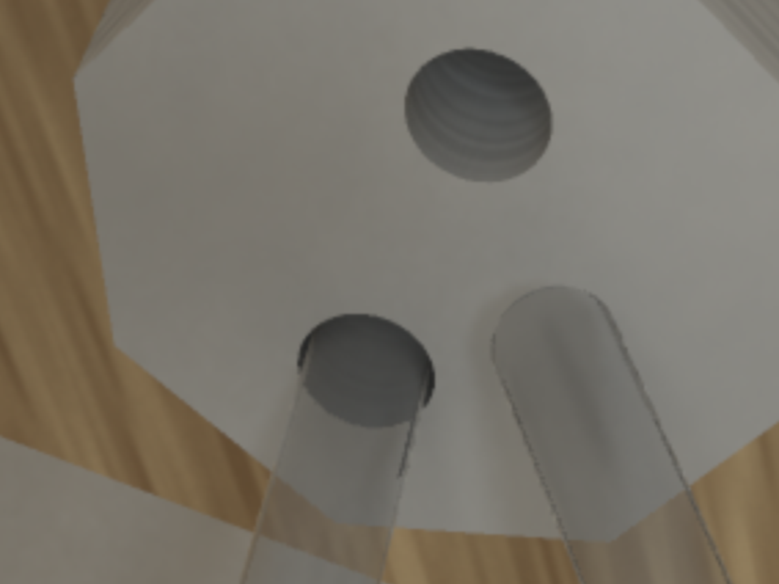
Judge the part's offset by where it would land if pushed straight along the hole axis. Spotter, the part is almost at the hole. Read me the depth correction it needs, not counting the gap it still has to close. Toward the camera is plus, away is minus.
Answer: +12 mm
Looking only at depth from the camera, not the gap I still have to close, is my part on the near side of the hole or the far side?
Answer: It's on the far side.
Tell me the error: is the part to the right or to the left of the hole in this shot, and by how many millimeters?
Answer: To the right, 9 millimeters
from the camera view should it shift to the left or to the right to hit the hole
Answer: to the left
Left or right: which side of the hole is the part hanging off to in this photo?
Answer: right
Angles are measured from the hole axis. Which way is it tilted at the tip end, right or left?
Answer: left
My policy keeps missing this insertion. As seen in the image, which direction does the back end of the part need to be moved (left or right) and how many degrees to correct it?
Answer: Left, 20 degrees
